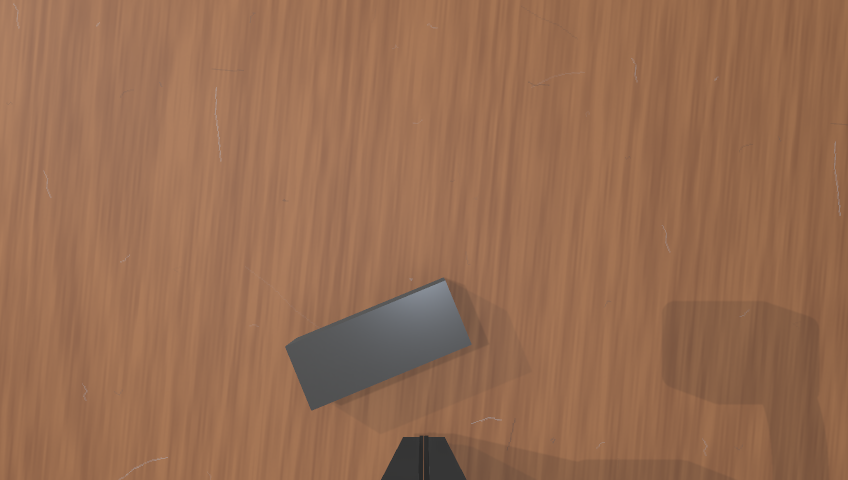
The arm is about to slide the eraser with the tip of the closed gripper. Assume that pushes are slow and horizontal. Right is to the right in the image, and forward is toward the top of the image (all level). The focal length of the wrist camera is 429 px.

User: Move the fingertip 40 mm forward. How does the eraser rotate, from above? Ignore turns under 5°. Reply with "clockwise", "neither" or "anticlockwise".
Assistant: anticlockwise
